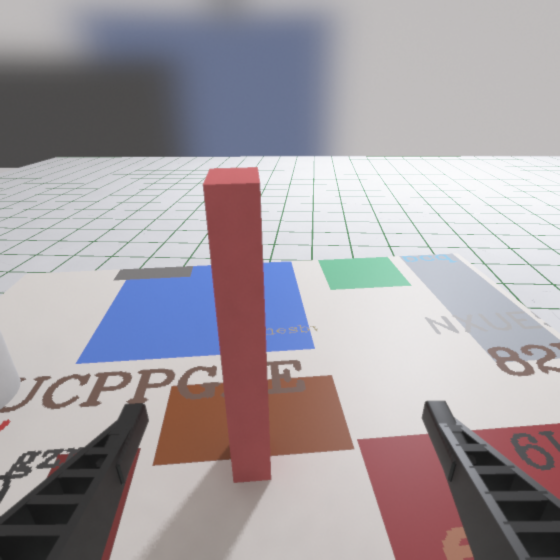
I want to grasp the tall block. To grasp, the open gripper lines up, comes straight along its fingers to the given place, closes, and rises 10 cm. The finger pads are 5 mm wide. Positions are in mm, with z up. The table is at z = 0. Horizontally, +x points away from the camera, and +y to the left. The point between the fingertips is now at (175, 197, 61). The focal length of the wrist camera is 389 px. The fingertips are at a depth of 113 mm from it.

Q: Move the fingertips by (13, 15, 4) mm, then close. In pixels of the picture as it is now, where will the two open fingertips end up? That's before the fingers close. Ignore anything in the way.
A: (111, 373) and (363, 370)

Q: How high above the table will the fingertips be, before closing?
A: 65 mm

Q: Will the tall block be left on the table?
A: Yes.

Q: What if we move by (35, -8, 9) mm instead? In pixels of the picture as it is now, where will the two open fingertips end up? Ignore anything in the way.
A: (195, 319) and (416, 317)

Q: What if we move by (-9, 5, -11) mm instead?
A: (128, 463) and (410, 461)

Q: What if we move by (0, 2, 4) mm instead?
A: (137, 402) and (415, 399)

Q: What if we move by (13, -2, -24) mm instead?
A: (176, 432) and (405, 430)

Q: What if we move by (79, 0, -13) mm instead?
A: (201, 309) and (365, 307)

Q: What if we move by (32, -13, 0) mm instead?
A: (210, 345) and (429, 342)

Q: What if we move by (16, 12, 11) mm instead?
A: (119, 348) and (372, 345)

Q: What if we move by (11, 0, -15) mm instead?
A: (165, 420) and (404, 418)
